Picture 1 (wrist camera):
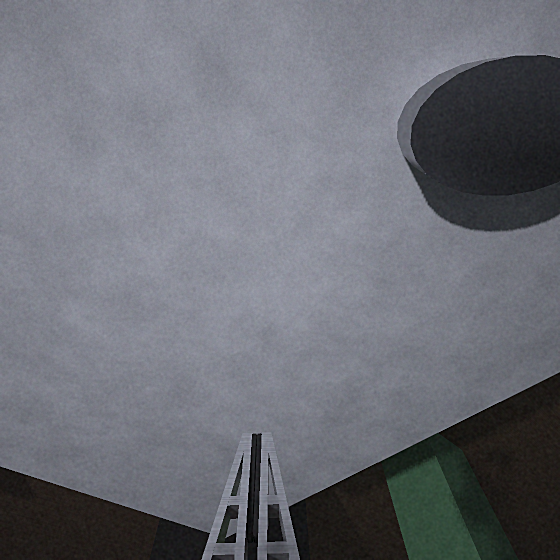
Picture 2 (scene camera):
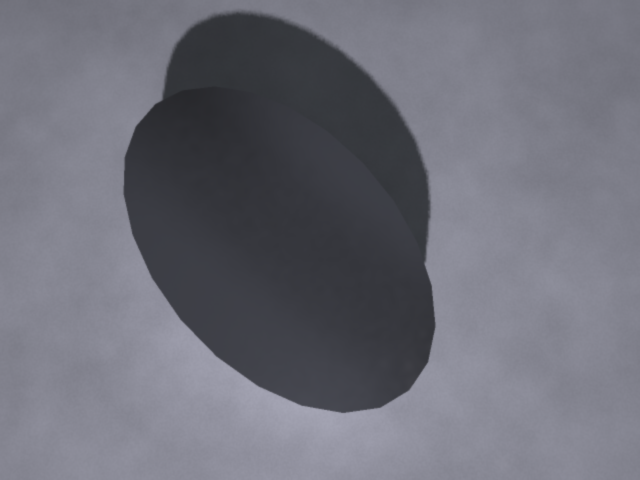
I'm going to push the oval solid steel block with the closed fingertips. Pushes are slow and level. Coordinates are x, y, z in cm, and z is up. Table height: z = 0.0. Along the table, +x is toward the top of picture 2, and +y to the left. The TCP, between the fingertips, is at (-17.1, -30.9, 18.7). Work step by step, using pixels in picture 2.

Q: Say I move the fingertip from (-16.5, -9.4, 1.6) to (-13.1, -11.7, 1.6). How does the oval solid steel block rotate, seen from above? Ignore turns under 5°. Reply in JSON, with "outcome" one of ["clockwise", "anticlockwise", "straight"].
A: Center of mass: (277, 245)
Path: (178, 385) to (245, 290)
The line of the push goes through the center of mass.
That leaves almost no lever to turn it.
Answer: {"outcome": "straight"}
